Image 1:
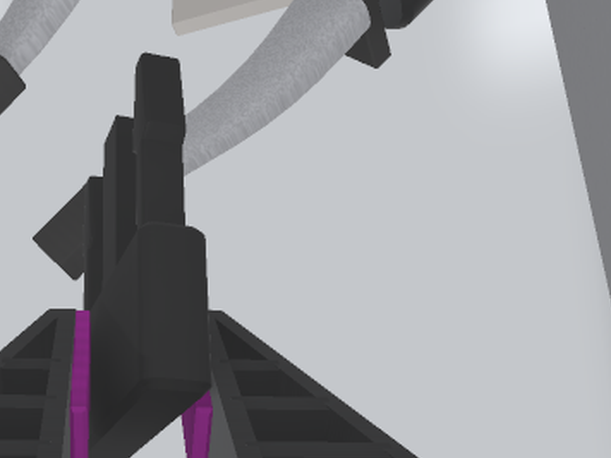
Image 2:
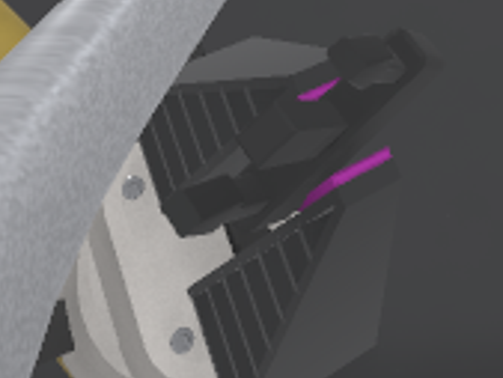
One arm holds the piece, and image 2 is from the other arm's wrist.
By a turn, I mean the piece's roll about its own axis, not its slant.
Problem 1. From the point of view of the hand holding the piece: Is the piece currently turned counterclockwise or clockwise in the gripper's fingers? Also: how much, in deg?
clockwise, 14°
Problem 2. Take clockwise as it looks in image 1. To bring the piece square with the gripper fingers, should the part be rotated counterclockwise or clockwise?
counterclockwise
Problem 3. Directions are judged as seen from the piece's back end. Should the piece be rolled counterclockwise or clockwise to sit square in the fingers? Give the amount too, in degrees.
counterclockwise, 14°
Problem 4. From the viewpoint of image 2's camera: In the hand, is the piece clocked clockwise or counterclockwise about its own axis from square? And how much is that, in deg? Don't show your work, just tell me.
counterclockwise, 14°
